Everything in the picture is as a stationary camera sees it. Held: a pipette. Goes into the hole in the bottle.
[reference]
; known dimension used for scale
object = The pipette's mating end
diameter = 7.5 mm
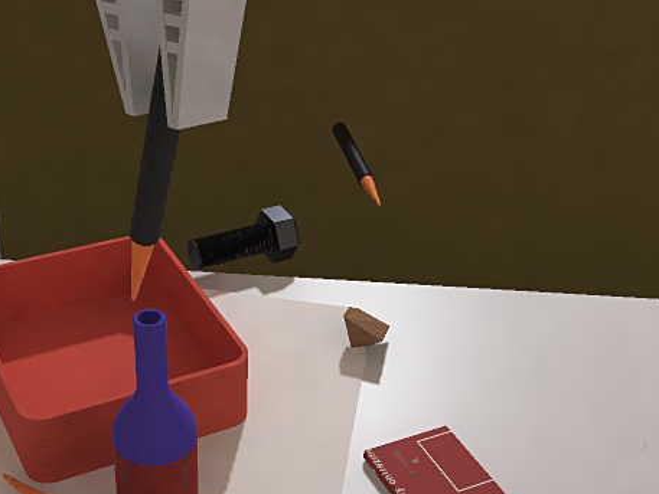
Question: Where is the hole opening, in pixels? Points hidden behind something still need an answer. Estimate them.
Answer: (149, 317)
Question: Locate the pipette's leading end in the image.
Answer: (133, 298)
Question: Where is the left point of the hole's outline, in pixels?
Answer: (137, 318)
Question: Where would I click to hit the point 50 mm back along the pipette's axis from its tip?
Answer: (153, 184)
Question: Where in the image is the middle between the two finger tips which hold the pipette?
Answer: (175, 116)
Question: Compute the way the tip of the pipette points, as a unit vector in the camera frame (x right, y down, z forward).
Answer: [-0.24, 0.66, 0.71]
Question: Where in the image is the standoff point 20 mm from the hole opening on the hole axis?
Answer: (146, 267)
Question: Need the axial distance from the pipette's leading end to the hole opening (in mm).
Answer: 10 mm
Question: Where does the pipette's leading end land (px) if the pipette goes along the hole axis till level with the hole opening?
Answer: (134, 322)
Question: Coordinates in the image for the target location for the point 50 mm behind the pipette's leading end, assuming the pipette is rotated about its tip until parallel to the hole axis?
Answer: (125, 162)
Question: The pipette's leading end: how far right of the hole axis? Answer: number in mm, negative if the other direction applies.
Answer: -5
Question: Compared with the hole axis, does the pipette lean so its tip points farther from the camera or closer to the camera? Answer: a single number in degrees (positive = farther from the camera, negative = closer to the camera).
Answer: 13.1
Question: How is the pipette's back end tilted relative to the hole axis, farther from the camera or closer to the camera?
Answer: closer
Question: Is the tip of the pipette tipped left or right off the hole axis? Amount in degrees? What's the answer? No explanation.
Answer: left, 9.0°
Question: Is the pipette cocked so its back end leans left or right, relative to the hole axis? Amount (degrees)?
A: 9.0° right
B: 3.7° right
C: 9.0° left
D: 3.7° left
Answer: A
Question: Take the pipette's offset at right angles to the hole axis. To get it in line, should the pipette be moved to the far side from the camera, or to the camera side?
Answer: To the far side from the camera, 3 mm.
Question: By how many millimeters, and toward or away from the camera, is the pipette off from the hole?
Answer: 3 mm toward the camera.
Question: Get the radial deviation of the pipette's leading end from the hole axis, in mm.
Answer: 6 mm
